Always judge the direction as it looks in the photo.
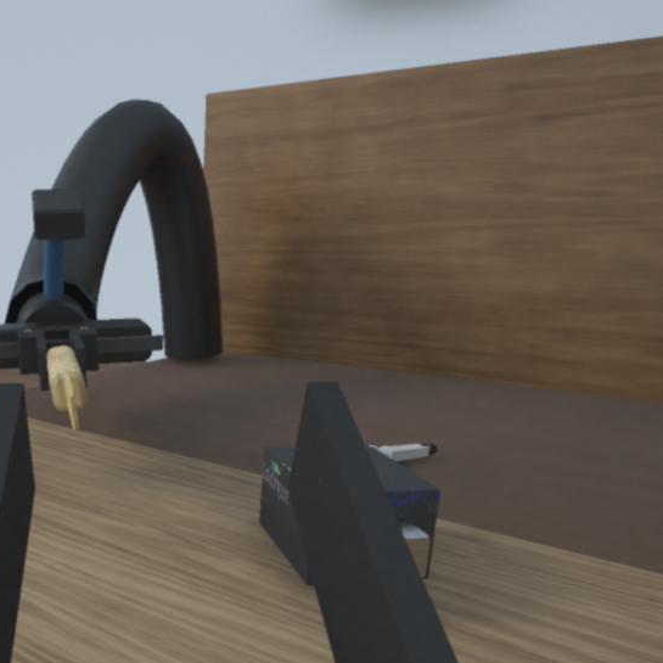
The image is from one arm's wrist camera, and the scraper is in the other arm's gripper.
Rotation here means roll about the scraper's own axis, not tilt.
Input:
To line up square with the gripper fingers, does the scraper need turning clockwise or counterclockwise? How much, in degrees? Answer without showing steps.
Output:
6 degrees clockwise
